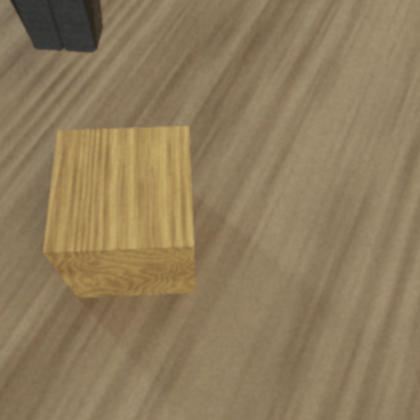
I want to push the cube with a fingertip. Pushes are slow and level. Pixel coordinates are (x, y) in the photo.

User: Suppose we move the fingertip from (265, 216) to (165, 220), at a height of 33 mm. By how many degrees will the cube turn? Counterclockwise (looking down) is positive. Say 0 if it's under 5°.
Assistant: -13
